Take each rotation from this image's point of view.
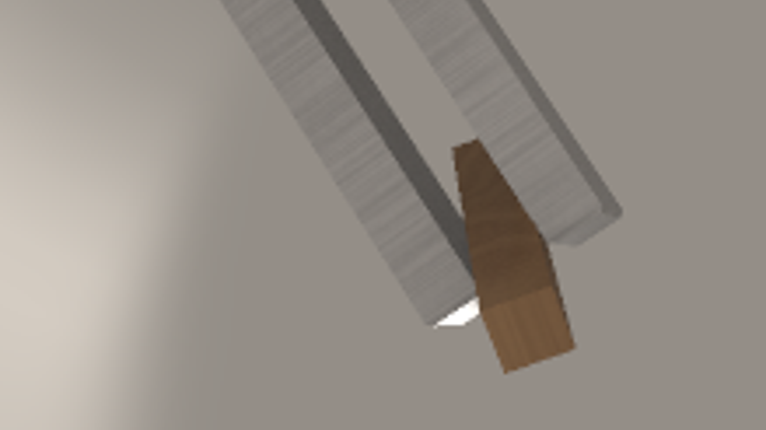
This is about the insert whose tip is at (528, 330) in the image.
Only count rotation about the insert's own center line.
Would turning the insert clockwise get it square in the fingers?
No
